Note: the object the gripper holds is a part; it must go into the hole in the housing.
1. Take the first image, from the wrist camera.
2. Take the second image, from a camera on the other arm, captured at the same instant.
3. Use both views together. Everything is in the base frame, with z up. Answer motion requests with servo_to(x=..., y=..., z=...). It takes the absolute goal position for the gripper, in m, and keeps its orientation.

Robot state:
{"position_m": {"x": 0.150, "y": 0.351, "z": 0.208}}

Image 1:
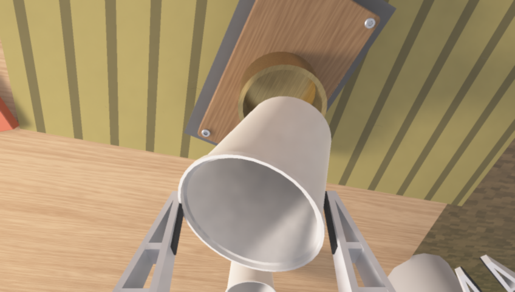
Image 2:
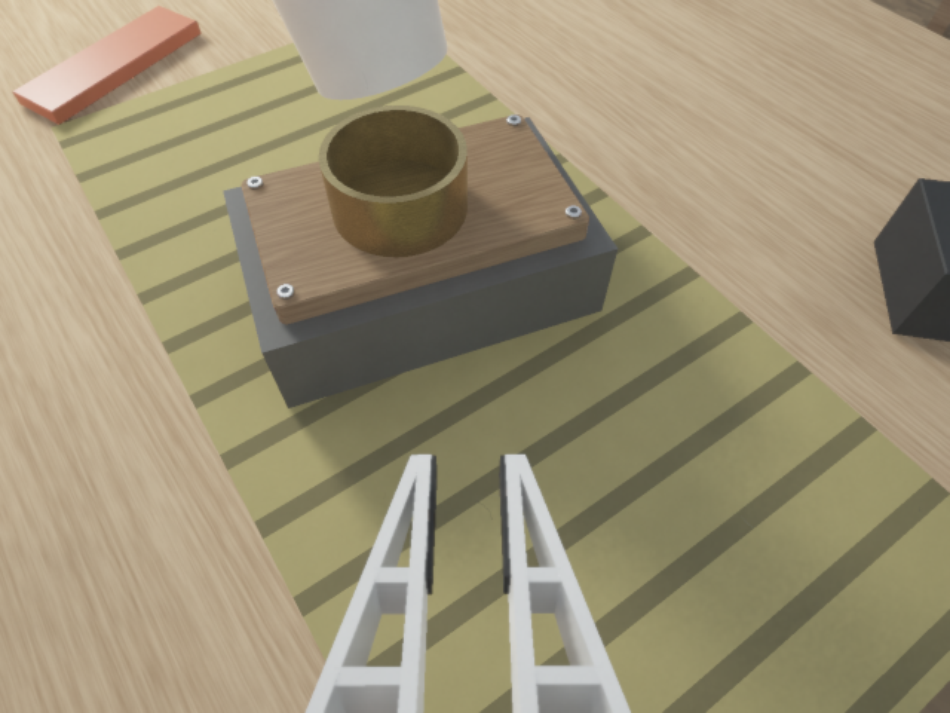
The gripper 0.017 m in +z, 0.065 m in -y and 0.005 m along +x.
servo_to(x=0.155, y=0.286, z=0.225)
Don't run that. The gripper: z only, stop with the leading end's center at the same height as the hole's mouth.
servo_to(x=0.150, y=0.351, z=0.176)
